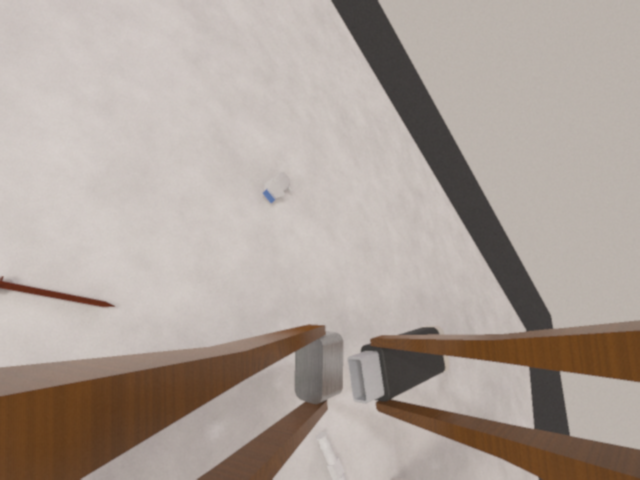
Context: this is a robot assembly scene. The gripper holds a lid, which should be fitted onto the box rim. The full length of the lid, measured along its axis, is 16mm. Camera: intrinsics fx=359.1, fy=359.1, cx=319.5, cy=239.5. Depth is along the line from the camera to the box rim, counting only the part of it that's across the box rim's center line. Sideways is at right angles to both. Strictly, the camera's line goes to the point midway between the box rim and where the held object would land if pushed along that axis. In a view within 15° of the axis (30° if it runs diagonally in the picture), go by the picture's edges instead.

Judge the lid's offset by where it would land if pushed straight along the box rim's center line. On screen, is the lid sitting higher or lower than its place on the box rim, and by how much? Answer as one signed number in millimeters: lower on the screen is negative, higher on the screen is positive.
+11.8 mm
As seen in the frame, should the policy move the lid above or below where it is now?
Below
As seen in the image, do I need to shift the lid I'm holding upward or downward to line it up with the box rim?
downward
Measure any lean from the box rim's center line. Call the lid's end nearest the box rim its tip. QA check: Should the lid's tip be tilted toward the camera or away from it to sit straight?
The tip should be tilted 10° toward the camera.
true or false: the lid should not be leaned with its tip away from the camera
true
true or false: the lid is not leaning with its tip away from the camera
false
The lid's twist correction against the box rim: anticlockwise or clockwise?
The twist correction is anticlockwise.
